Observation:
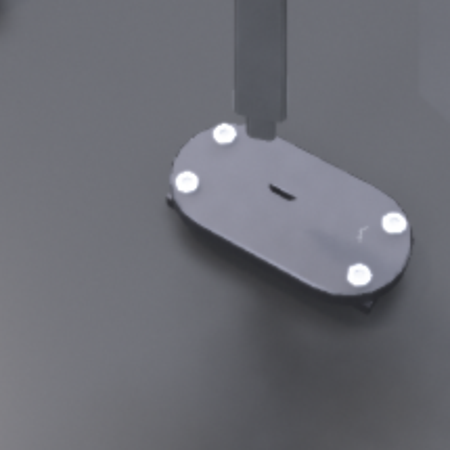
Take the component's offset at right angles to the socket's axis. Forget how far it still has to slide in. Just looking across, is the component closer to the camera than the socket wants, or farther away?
closer

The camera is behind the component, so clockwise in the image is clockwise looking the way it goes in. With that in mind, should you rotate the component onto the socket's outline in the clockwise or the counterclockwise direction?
Rotate it in the clockwise direction.

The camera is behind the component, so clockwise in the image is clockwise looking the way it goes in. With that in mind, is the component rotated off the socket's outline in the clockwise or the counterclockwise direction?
It's rotated off in the counterclockwise direction.

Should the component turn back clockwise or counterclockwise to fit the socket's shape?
clockwise

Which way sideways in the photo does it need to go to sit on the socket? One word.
right

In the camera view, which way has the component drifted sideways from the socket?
To the left

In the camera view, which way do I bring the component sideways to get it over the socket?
To the right
